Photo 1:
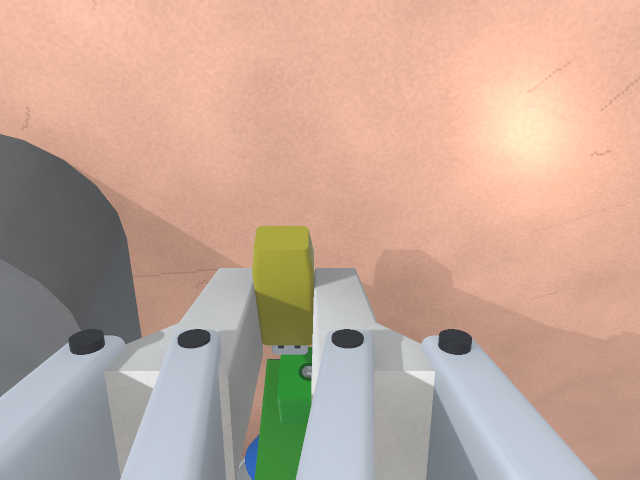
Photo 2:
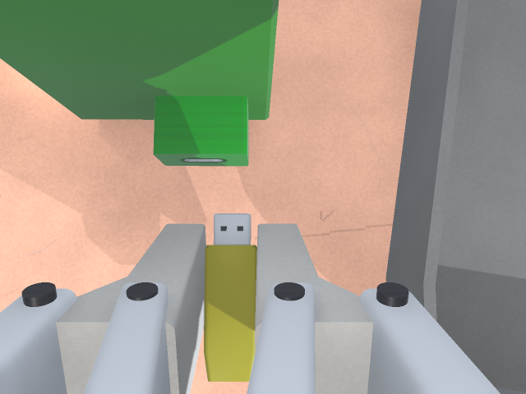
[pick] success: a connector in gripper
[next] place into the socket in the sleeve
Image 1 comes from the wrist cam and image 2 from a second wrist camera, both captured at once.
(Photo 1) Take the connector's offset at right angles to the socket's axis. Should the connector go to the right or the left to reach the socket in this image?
The right
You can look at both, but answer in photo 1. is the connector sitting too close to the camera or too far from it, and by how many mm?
too close to the camera, 2 mm
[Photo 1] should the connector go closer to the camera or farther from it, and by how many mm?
farther from the camera, 2 mm
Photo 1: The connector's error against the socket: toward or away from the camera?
Toward
